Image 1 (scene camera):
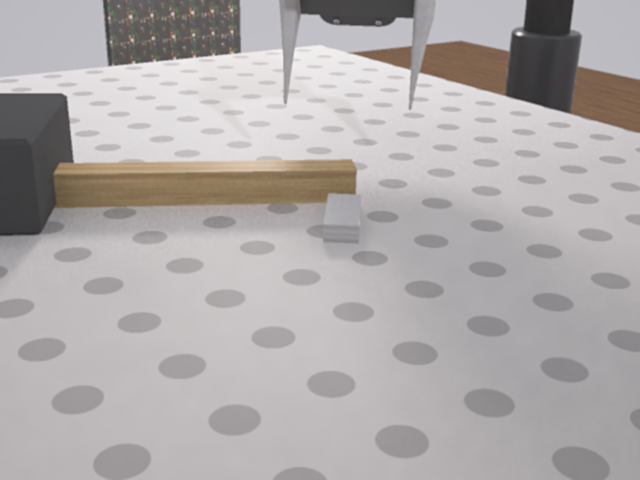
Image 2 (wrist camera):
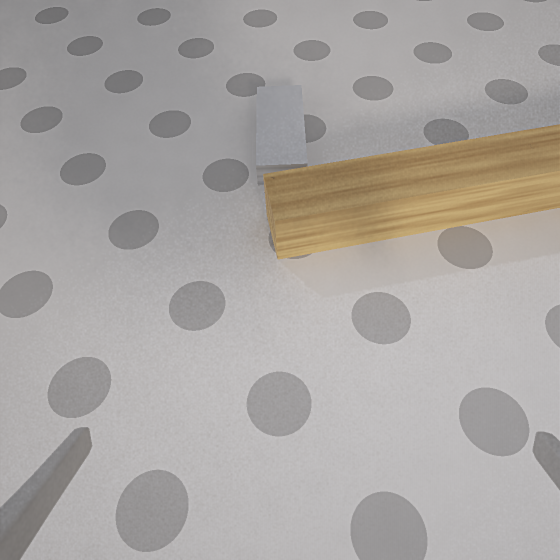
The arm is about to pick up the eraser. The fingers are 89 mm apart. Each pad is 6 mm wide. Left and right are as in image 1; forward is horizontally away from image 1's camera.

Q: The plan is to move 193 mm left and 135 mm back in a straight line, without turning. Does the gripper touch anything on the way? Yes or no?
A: Yes
